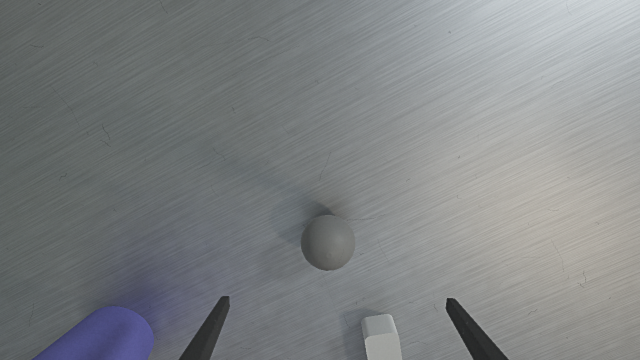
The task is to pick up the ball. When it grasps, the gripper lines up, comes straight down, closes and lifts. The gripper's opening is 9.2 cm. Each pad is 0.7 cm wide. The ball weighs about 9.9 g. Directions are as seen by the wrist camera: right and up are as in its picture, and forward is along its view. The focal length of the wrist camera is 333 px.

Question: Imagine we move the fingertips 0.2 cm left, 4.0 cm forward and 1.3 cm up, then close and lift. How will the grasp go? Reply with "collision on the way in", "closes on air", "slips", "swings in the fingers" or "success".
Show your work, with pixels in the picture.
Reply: Open fingertips: [246, 250] and [414, 252]
Their height above the table: 2.6 cm
Way in: clear.
The fingers overlap it by 0.5 cm from their tips.
They meet a corner or a slope.
That's too steep for friction to hold.
Answer: slips

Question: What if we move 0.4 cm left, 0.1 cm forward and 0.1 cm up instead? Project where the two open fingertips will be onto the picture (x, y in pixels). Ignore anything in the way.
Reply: [221, 298] and [436, 299]

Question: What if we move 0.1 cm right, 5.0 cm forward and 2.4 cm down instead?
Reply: [255, 310] and [415, 311]
